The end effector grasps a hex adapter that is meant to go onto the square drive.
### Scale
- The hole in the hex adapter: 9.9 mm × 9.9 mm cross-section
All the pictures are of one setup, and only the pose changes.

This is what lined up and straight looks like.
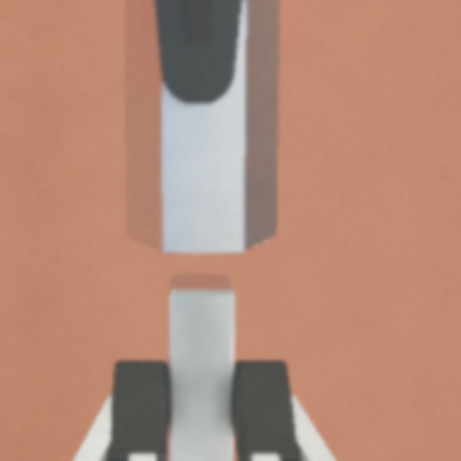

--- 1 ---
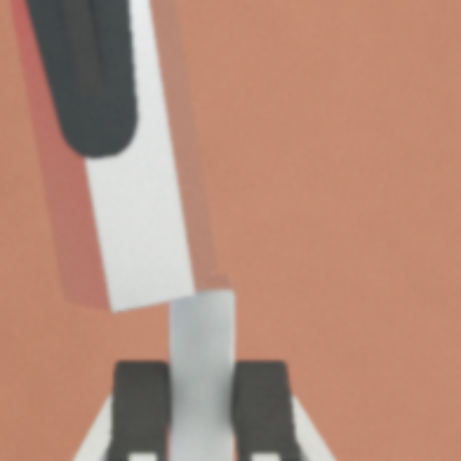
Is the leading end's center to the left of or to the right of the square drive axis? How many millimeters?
Left, 8.4 mm
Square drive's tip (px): (201, 282)
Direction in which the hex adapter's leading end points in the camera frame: [0.15, 0.97, 0.17]

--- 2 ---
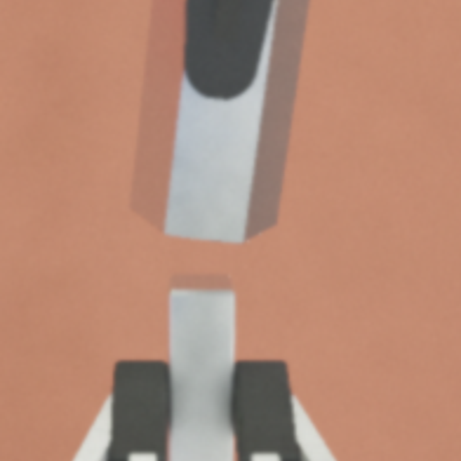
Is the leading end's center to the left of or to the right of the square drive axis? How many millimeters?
Right, 0.2 mm
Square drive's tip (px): (201, 282)
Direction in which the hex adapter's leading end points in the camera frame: [-0.11, 0.96, 0.26]

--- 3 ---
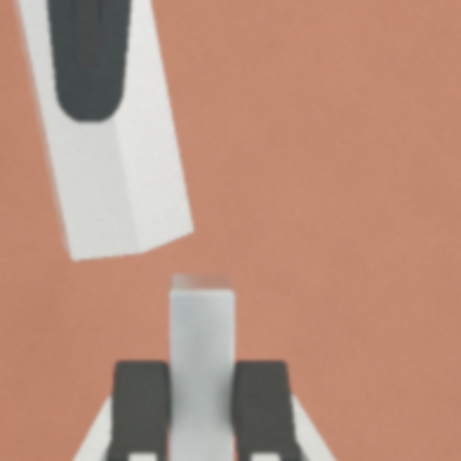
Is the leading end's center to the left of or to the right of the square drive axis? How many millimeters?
Left, 11.2 mm
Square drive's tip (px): (201, 282)
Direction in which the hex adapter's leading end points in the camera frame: [0.18, 0.97, 0.14]

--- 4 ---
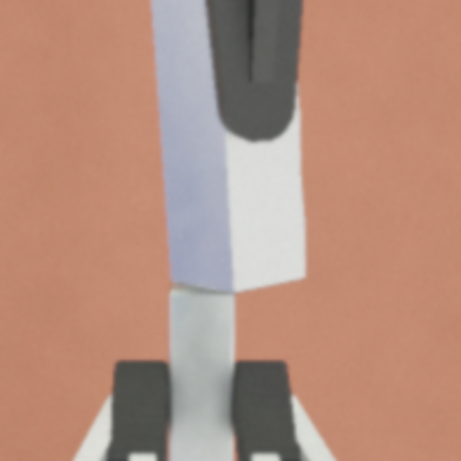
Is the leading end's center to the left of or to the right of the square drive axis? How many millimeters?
Right, 5.7 mm
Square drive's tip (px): (201, 282)
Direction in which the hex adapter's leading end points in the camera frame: [0.07, 0.98, 0.21]

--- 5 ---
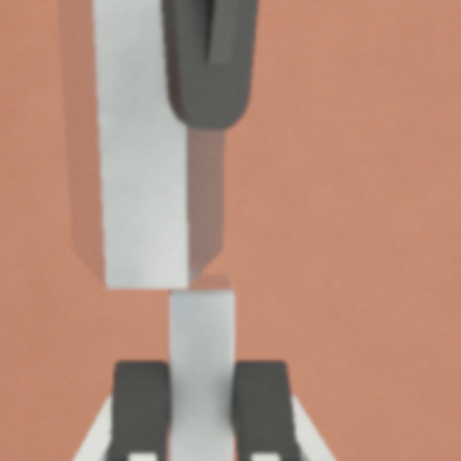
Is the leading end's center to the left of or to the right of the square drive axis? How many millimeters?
Left, 7.7 mm
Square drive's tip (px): (201, 282)
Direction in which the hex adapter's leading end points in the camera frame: [0.01, 0.89, 0.46]

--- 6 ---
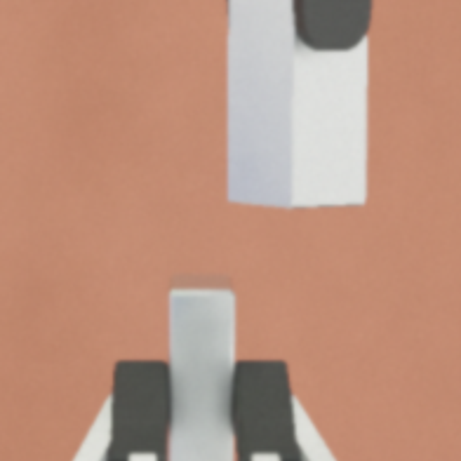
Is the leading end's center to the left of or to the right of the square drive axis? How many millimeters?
Right, 13.9 mm
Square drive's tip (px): (201, 282)
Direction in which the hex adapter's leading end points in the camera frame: [0.00, 1.00, 0.07]

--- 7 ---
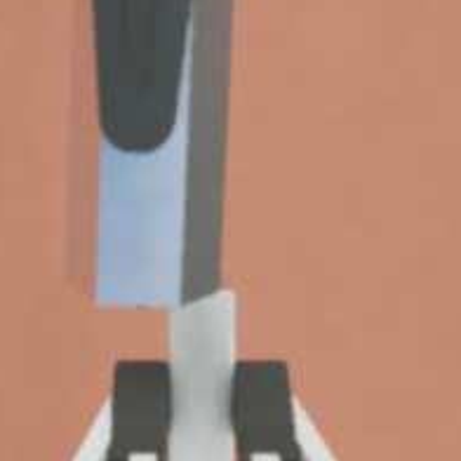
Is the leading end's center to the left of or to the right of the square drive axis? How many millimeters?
Left, 8.5 mm
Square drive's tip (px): (201, 282)
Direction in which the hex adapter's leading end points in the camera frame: [-0.04, 0.99, 0.12]
